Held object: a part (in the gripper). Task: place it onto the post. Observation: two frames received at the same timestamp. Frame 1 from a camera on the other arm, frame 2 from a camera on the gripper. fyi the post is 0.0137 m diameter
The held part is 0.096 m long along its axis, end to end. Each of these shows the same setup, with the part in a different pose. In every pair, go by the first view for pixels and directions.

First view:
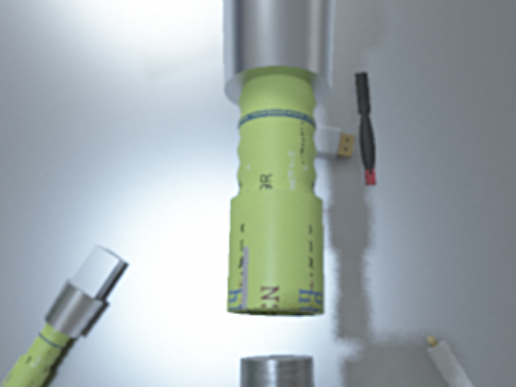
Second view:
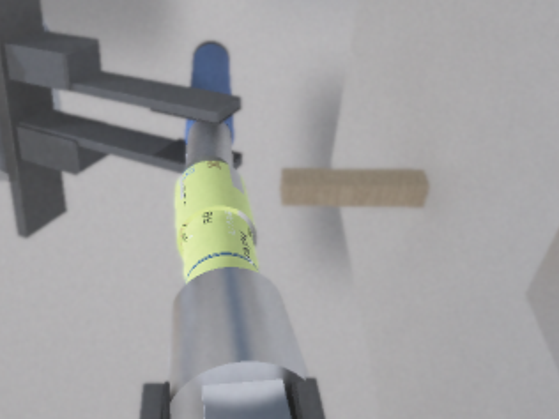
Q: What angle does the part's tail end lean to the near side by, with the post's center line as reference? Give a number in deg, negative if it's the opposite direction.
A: -5
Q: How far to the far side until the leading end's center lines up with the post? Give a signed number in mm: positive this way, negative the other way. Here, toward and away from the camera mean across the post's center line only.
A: -0.5
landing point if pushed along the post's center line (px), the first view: (275, 357)

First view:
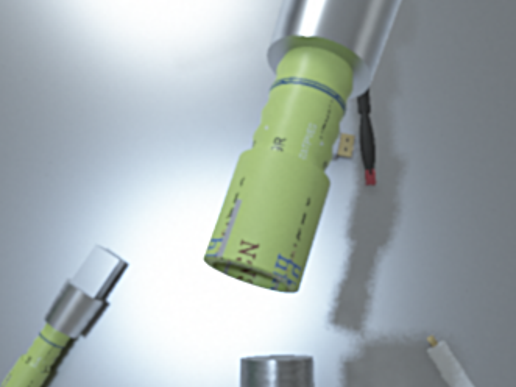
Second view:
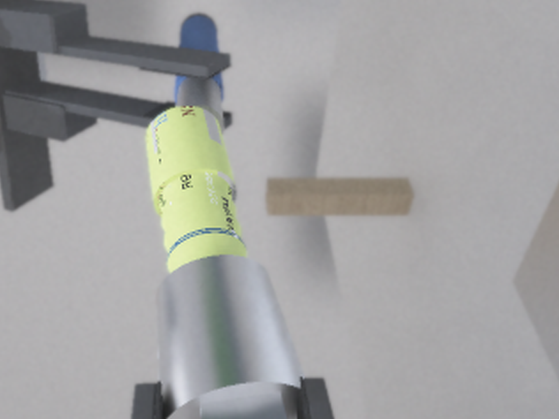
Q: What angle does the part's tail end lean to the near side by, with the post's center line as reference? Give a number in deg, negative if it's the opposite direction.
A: -8
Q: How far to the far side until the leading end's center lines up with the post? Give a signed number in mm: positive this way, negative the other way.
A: 3.9
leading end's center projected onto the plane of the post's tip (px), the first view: (250, 359)

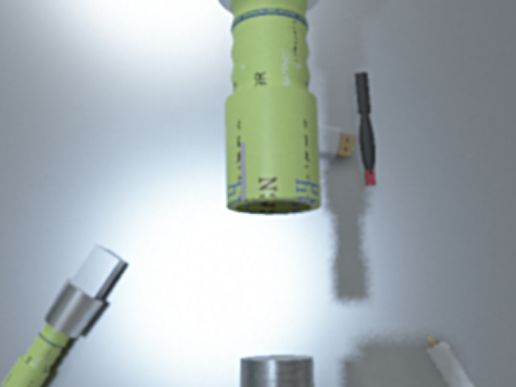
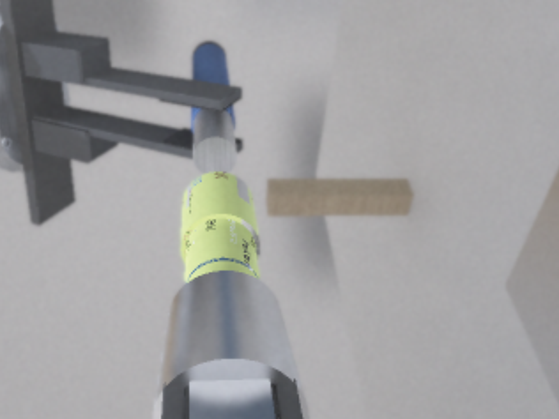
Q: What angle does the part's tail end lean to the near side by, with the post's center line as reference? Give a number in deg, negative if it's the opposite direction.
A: 0
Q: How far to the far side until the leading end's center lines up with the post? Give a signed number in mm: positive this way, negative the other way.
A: 0.0
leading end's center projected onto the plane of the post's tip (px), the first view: (276, 357)
